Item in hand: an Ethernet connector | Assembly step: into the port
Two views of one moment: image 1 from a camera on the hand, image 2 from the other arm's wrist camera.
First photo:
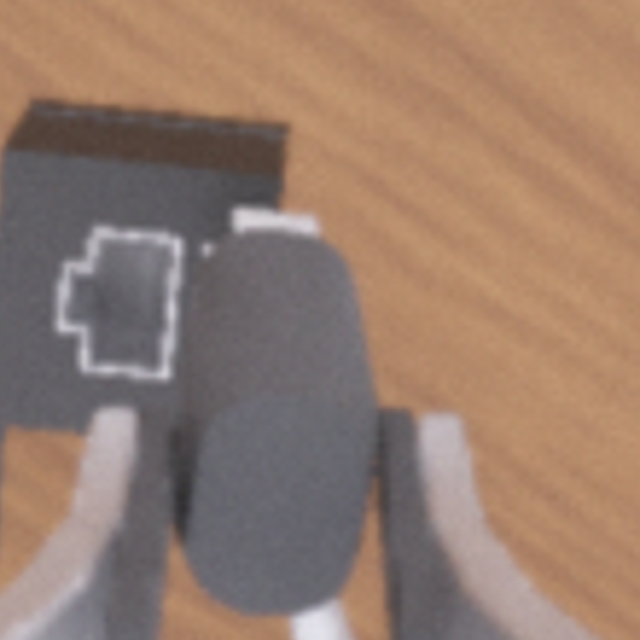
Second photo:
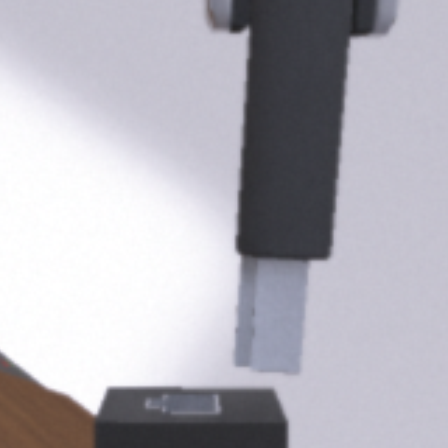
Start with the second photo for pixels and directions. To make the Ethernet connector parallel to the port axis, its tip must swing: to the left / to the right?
right
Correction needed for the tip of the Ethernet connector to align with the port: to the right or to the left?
left
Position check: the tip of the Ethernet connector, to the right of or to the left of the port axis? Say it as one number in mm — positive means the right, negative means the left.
11.2
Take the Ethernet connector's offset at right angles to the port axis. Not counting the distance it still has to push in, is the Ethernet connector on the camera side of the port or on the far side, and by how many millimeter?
On the far side, 5.0 mm.
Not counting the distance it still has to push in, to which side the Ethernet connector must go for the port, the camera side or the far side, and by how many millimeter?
To the camera side, 5.0 mm.
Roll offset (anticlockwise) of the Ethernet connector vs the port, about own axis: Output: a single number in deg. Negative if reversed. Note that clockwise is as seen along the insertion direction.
-2
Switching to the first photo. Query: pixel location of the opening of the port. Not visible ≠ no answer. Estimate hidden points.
(130, 303)
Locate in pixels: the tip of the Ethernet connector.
(265, 280)
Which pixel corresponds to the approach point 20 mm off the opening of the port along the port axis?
(109, 375)
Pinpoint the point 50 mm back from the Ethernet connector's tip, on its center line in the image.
(277, 496)
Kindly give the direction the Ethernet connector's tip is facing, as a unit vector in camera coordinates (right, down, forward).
[0.00, -0.30, 0.95]
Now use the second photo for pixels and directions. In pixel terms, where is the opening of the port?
(190, 403)
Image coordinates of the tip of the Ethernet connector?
(273, 366)
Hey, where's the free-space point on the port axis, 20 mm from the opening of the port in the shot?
(192, 252)
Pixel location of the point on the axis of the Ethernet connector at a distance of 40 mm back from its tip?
(296, 57)
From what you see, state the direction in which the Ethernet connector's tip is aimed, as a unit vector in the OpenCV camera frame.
[-0.05, 0.97, 0.25]
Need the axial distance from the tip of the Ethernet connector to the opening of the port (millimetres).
4.4 mm
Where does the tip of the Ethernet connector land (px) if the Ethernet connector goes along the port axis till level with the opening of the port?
(272, 397)
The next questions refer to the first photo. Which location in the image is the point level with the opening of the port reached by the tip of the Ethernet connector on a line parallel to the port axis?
(267, 266)
